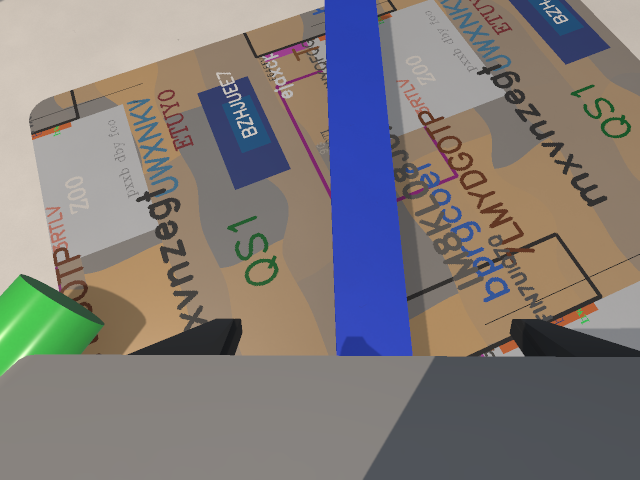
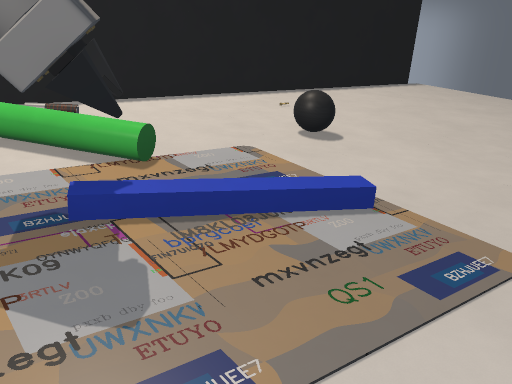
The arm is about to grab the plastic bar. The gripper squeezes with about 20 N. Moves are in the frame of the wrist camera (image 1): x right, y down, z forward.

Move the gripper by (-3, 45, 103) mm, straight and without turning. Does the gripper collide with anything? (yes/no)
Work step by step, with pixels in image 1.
Path of the gripper's tip: (374, 325) to (341, 373)
Height above the table: 80 mm to -32 mm
After 80 mm, a finger hits the table at (427, 368).
Answer: yes

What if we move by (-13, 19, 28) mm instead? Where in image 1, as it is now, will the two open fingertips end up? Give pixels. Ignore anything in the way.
(218, 365) and (428, 366)

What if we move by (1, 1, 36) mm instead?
(264, 305) and (464, 305)

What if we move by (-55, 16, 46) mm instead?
(115, 343) and (299, 344)

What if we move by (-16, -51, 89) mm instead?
(243, 178) and (387, 176)

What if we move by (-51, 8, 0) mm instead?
(45, 356) and (309, 357)

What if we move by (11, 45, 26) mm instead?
(290, 448) and (506, 451)

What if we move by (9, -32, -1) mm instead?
(278, 200) and (549, 197)
